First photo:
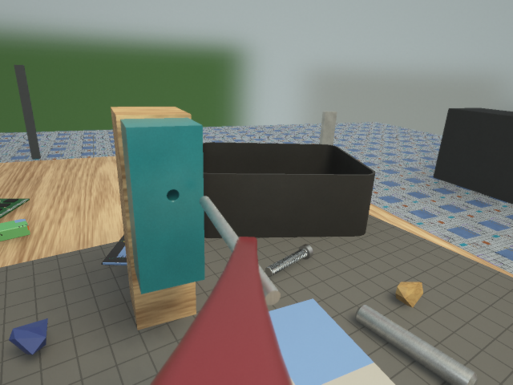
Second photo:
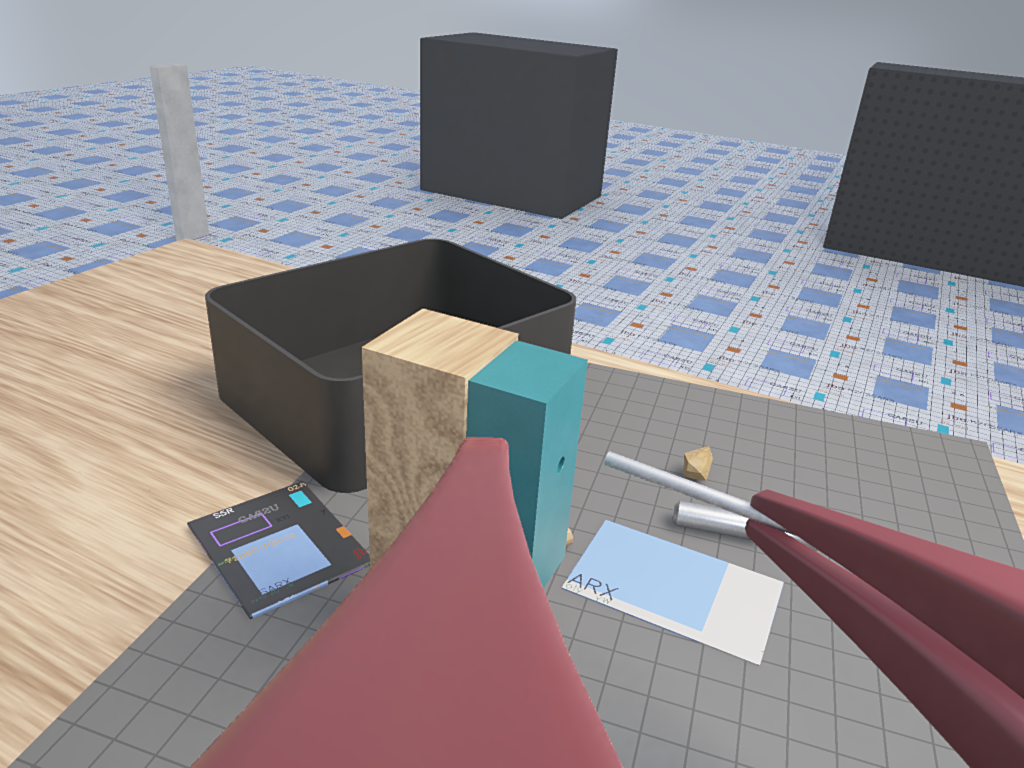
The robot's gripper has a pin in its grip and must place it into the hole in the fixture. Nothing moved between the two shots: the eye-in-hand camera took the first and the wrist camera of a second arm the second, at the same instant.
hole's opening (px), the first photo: (173, 195)
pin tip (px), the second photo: (607, 458)
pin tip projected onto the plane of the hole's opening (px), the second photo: (574, 448)
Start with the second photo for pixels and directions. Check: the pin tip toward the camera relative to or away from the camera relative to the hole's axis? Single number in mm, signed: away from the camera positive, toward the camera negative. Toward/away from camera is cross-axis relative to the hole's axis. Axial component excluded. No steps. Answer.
9.6
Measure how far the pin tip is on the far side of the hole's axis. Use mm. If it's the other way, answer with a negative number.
9.6
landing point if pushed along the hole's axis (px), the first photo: (197, 192)
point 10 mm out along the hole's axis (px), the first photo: (178, 202)
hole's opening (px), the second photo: (561, 465)
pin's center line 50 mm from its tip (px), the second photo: (754, 512)
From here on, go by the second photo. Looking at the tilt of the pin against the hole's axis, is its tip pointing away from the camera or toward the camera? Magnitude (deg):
away, 0.5°
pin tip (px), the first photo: (204, 200)
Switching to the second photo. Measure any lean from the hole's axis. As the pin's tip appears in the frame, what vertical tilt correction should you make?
Tip tilted down
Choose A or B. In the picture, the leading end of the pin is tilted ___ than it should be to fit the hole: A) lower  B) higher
B
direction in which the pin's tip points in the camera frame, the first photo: [-0.40, -0.36, 0.84]
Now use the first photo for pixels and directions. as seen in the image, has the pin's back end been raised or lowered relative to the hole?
it's been lowered.
